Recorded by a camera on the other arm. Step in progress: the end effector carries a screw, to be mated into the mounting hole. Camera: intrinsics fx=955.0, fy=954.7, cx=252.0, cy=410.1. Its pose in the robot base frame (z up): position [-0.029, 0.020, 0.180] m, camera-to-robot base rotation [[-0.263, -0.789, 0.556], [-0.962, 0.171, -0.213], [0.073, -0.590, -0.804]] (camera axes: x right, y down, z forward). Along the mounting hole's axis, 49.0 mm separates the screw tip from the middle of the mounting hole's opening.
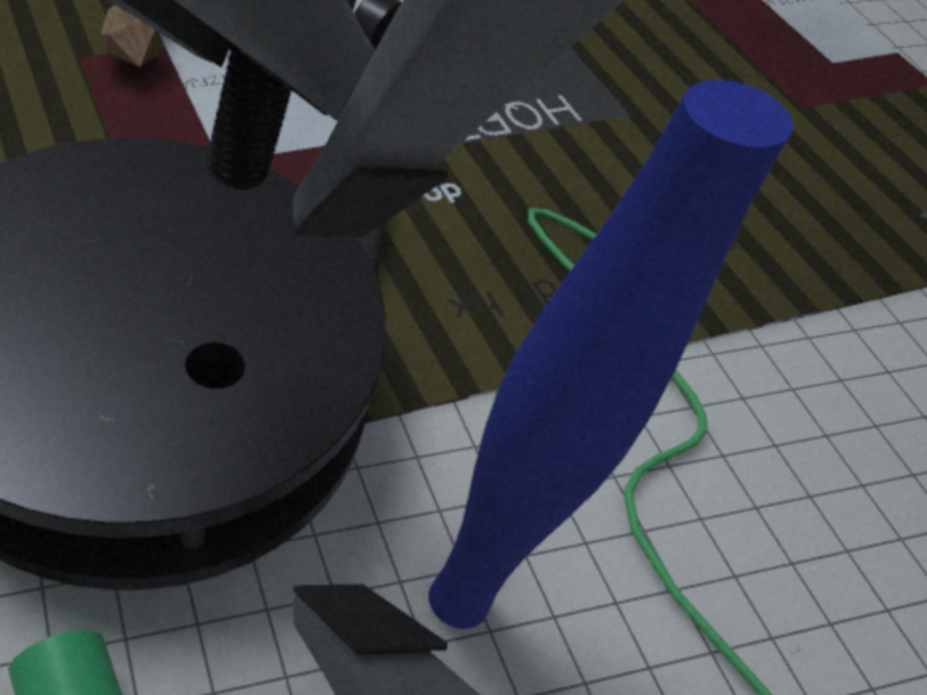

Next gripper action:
Tilt the screw's top 7° to the left and 4° away from the viewer, pivoting on its tip. Shift the screw 2 mm to the left and 8 mm toward the viewer. Then slide it straight in.

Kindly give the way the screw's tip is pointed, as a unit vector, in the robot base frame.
[0.11, 0.10, -0.99]

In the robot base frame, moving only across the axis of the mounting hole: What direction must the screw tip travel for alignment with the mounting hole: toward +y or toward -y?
+y

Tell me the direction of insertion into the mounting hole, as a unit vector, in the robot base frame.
[0.00, 0.00, -1.00]
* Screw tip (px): (236, 168)
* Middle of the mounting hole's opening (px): (215, 365)
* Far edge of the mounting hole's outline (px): (216, 342)
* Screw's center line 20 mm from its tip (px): (258, 81)
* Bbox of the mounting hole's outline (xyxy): [184, 342, 245, 389]
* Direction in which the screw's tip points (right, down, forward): [-0.20, 0.51, 0.84]
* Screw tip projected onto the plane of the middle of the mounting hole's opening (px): (224, 339)
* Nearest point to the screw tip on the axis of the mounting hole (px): (226, 194)
